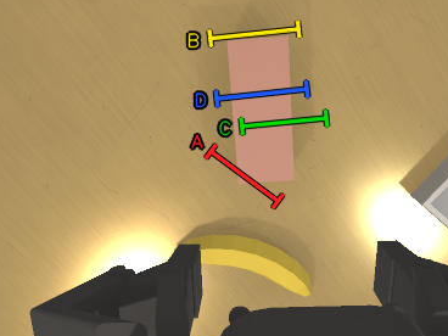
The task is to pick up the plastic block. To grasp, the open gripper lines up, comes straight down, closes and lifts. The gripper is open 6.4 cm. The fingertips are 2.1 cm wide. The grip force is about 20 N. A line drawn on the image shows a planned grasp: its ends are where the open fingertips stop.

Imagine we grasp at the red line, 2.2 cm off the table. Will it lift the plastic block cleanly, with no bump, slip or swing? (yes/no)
no
